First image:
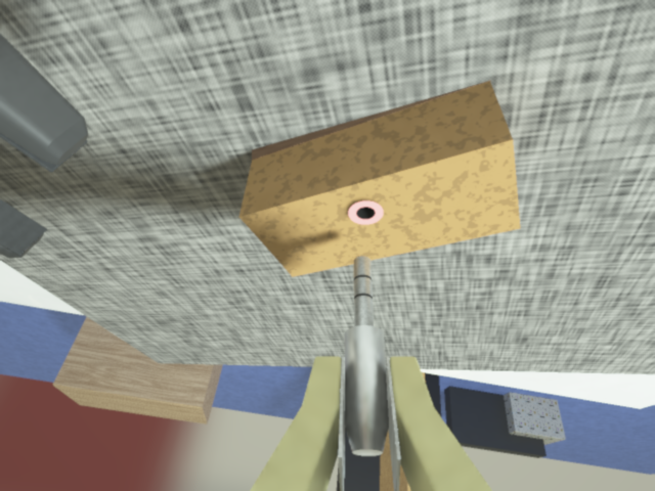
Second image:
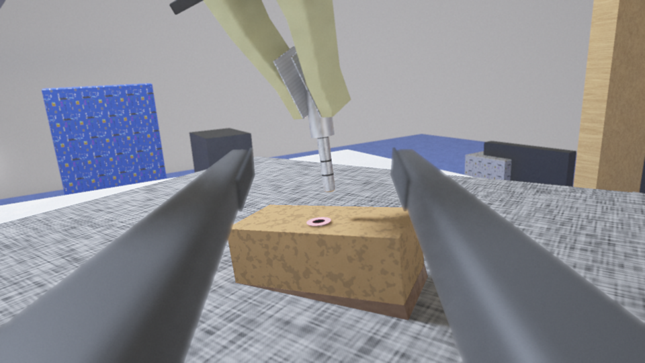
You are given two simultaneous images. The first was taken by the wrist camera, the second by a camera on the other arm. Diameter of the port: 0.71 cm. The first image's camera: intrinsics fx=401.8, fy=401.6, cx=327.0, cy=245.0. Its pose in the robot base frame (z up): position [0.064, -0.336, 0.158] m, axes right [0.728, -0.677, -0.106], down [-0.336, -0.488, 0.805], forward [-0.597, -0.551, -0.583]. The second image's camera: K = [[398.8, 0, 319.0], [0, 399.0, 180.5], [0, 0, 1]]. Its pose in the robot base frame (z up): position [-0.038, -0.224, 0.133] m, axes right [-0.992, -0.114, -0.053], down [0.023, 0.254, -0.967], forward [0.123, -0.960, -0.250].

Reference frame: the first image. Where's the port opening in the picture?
(365, 213)
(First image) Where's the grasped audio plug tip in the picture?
(362, 259)
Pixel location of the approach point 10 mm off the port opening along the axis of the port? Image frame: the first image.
(366, 233)
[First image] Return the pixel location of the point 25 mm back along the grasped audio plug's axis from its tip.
(363, 320)
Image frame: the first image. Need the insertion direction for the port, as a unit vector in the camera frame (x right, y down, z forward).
[0.04, -0.79, 0.61]
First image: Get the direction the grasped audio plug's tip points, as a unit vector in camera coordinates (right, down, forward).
[0.03, -0.79, 0.62]
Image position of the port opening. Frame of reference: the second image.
(318, 221)
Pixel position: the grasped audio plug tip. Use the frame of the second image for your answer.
(329, 191)
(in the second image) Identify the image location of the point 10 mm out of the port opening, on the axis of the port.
(316, 203)
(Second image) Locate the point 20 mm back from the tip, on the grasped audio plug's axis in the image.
(325, 154)
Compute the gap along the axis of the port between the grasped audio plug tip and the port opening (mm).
14.3 mm
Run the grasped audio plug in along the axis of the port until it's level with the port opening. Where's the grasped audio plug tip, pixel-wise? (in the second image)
(332, 216)
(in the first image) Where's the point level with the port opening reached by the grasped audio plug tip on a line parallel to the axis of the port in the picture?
(361, 229)
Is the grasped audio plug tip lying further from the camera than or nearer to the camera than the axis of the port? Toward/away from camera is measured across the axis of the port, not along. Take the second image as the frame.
further
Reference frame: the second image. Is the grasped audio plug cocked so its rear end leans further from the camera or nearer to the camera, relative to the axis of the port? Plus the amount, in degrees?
0.0°
